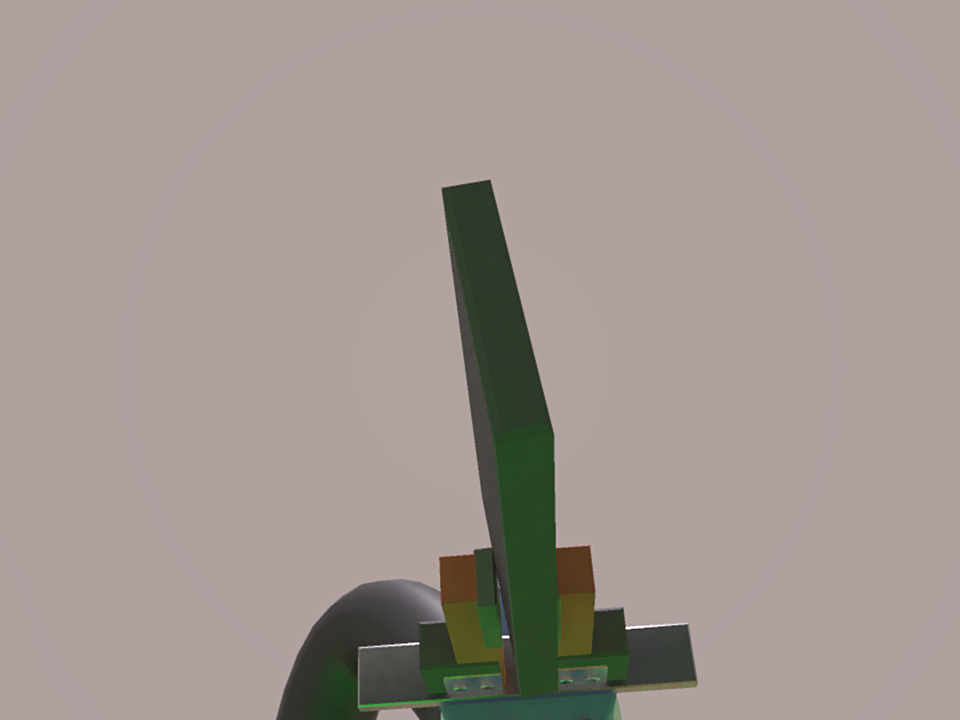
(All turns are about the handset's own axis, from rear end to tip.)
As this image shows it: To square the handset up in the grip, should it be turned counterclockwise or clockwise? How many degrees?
7 deg clockwise
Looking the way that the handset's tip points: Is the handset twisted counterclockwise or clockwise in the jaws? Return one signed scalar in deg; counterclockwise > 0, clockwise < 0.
-7
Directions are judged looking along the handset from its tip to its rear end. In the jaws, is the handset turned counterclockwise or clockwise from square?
Counterclockwise
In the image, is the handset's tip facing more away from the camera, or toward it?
Toward
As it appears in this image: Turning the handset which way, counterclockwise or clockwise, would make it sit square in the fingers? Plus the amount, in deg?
7 deg clockwise
